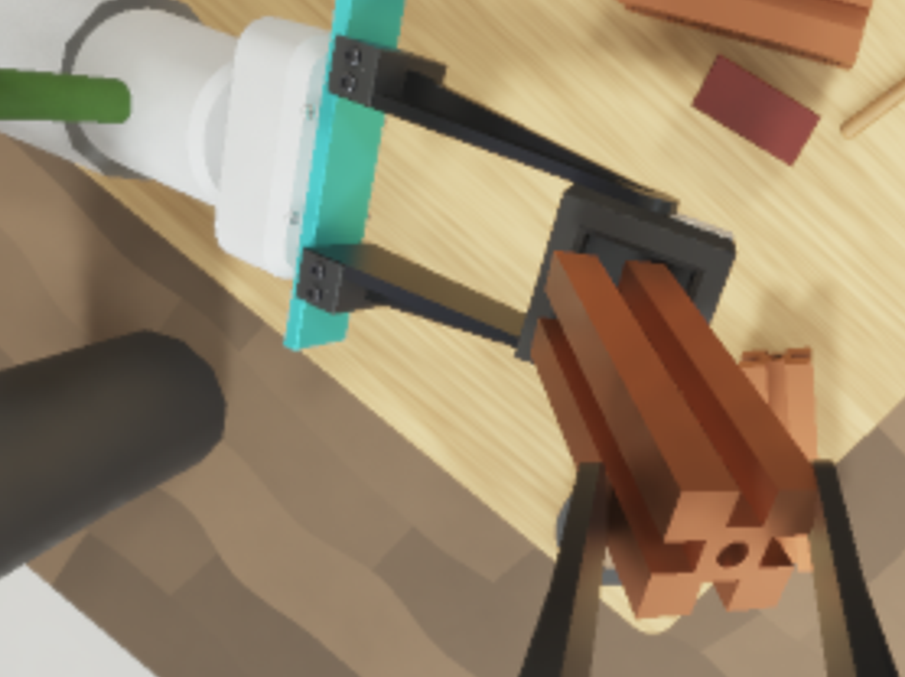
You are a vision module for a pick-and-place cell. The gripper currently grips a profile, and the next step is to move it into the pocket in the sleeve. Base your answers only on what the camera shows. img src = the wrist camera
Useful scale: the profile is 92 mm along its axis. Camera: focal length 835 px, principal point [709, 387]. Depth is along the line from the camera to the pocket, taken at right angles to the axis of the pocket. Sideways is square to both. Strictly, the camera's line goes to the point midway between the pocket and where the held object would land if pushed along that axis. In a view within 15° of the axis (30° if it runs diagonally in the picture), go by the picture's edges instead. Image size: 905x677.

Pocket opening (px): [622, 307]
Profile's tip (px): [597, 309]
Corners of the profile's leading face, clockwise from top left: [553, 250], [664, 264], [635, 361], [530, 353]
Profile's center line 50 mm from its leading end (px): [658, 420]
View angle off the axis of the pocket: 16°

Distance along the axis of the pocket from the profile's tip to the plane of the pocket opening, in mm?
Hard to tell at this size: about 1 to 25 mm. A closer look would help.
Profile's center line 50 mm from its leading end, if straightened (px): [568, 372]

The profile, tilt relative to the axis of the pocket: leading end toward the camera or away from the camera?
Toward

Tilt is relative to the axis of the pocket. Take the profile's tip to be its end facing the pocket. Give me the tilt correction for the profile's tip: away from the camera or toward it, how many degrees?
Away from the camera, 6°

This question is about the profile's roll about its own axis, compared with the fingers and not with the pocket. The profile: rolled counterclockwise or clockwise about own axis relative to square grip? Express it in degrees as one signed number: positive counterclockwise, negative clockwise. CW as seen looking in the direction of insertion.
-19

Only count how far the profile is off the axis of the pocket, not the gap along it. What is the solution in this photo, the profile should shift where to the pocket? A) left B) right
B

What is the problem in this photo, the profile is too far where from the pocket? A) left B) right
A

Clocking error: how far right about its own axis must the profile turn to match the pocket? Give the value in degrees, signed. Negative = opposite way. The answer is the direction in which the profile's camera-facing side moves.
5

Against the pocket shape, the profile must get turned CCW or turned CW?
CW

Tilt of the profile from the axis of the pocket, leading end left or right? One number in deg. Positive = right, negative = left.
-26

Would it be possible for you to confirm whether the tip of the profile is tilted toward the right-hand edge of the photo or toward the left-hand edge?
It is tilted toward the left-hand edge.
